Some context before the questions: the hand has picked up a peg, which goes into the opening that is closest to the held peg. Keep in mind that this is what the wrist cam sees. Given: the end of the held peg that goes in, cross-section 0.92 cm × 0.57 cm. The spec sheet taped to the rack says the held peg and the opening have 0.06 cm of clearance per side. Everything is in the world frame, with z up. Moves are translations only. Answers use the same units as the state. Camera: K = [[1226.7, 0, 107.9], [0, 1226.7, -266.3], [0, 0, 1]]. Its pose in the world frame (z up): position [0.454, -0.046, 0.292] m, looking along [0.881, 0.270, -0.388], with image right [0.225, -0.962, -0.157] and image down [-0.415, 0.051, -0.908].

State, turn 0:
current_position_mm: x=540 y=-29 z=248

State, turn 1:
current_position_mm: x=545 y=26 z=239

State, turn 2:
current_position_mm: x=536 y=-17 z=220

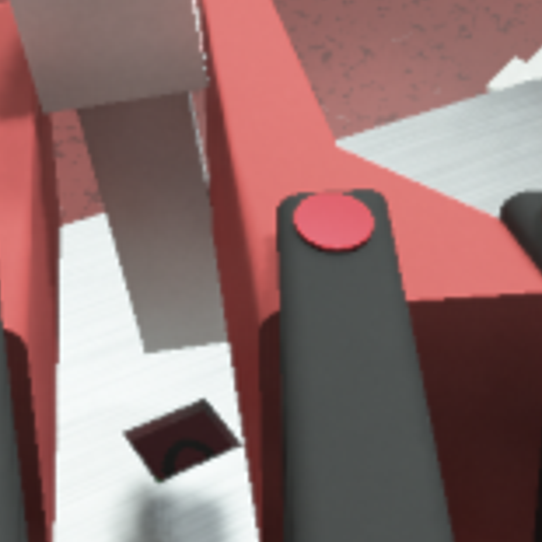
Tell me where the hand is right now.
x=536 y=-17 z=220
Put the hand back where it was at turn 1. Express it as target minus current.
x=9 y=43 z=19
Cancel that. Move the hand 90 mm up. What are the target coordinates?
x=536 y=-17 z=310
